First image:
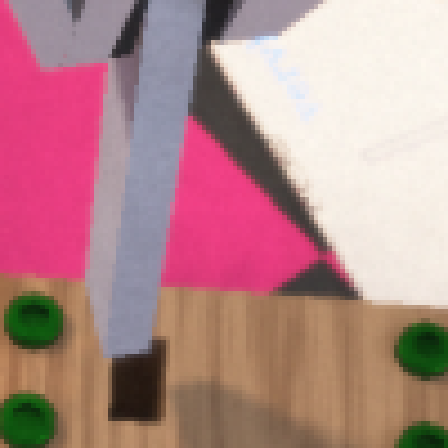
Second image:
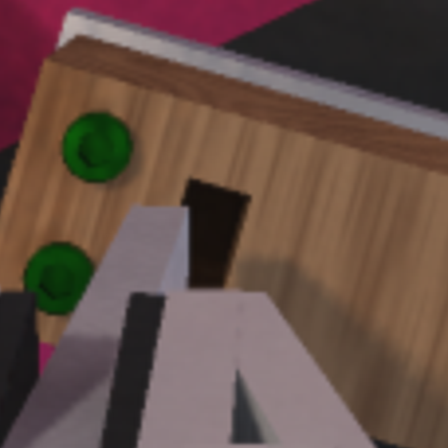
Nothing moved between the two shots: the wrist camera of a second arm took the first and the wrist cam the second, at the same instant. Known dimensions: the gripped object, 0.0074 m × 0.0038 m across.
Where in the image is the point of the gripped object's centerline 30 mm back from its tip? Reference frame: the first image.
(146, 90)
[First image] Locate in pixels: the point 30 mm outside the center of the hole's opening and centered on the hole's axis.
(175, 175)
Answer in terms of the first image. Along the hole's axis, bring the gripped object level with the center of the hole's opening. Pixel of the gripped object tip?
(107, 376)
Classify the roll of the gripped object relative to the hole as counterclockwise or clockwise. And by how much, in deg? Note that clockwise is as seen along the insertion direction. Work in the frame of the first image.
counterclockwise, 15.1°
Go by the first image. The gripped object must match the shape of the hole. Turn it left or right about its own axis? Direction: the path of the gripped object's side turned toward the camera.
left
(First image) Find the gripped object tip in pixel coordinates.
(117, 316)
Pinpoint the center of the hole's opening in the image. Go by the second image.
(204, 241)
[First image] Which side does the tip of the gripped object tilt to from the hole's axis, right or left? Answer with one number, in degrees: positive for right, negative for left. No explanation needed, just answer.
0.8
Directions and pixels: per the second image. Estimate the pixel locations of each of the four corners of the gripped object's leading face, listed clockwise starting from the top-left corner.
(132, 205), (188, 206), (186, 316), (129, 315)
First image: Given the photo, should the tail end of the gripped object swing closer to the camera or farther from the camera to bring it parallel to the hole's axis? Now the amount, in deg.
farther, 0.4°
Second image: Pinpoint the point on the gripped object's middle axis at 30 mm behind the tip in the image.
(108, 392)
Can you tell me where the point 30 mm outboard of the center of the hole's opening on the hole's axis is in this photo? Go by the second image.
(180, 353)
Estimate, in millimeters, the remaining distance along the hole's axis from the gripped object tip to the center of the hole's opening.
9.9 mm
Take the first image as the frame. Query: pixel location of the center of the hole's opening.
(138, 379)
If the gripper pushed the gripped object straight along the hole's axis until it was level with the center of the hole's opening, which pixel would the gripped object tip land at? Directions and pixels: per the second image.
(169, 231)
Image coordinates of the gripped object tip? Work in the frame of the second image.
(159, 260)
